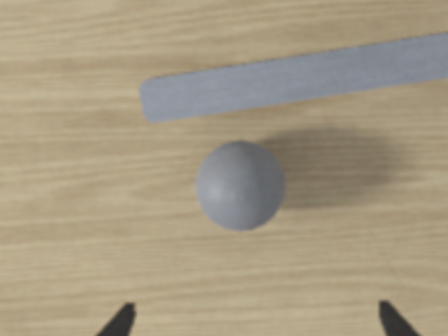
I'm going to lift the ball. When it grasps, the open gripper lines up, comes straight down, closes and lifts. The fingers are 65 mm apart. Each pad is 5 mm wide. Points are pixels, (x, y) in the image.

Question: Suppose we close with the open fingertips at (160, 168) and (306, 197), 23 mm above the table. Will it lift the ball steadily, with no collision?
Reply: Yes.
